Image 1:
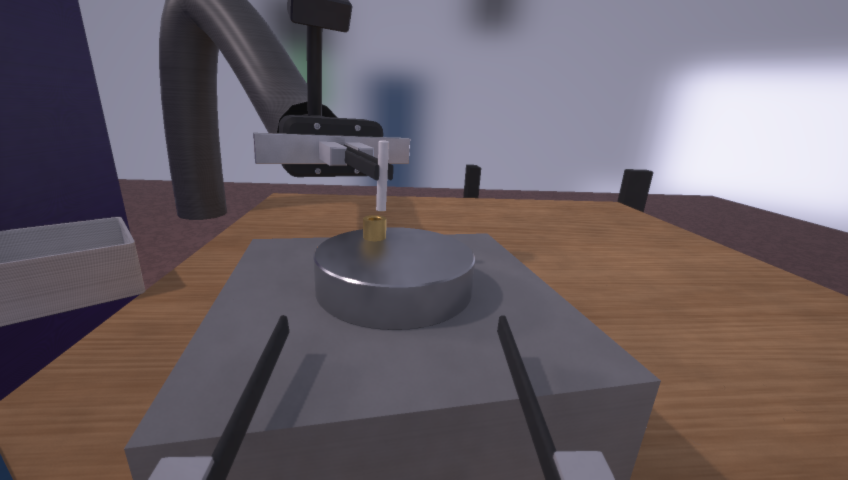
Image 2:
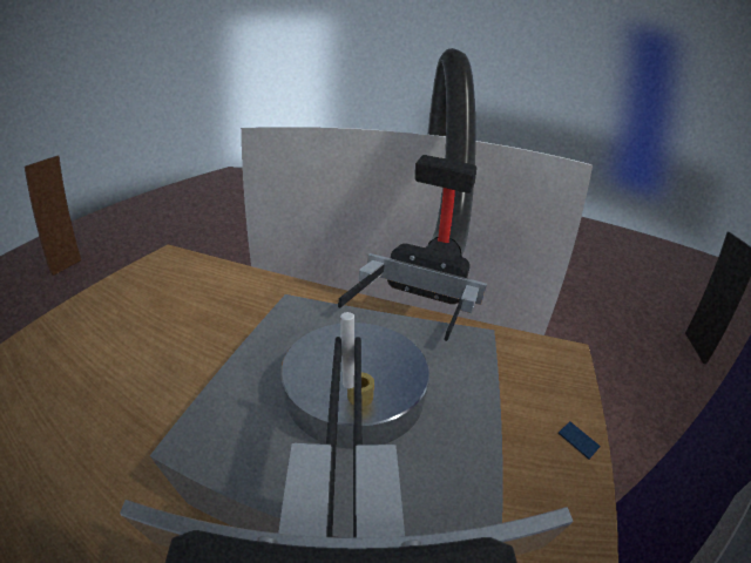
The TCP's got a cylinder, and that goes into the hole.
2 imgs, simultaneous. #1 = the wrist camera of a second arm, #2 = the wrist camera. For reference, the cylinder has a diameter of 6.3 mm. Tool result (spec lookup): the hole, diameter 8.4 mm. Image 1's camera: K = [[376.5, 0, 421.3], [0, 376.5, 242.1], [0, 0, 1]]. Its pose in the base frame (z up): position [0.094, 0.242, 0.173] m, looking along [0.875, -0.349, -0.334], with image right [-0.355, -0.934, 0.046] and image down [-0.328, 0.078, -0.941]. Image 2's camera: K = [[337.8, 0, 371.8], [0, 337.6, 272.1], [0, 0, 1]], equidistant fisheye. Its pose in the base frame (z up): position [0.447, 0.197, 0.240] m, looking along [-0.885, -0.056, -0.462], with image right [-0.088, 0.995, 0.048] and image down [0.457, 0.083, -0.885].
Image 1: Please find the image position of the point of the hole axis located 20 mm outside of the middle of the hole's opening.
[374, 187]
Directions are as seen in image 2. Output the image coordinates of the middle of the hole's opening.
[361, 381]
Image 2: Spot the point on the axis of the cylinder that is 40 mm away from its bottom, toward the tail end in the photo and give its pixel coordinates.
[347, 322]
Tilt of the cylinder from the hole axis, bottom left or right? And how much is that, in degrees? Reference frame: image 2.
Right, 1 deg
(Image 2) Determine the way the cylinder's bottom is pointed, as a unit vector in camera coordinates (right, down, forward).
[-0.02, 0.90, 0.44]
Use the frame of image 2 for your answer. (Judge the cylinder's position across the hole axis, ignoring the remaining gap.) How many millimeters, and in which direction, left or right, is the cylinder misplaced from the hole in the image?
6.4 mm, left
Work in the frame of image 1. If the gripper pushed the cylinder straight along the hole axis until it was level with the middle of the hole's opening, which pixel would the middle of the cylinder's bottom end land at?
[380, 215]
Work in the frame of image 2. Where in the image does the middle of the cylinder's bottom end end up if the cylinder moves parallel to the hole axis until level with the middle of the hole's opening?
[348, 389]
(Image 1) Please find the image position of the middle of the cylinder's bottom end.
[380, 210]
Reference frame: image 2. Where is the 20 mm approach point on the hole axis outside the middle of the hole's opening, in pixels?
[362, 354]
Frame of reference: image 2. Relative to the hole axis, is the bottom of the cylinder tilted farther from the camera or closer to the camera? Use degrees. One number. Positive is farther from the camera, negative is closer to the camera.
-2
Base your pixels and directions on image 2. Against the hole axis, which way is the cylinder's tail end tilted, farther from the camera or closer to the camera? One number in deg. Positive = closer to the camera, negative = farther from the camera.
-2
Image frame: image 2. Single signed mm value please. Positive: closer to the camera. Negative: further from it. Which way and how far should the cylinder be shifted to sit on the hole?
-5.8
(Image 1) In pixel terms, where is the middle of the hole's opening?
[374, 218]
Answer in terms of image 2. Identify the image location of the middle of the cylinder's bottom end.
[348, 385]
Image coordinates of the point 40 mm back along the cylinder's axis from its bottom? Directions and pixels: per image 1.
[383, 147]
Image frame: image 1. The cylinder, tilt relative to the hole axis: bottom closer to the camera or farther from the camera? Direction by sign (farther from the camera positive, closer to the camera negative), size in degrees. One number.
1
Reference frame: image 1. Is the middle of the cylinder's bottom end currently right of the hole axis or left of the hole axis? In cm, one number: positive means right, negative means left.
0.39
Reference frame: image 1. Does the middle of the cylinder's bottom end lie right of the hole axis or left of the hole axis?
Right
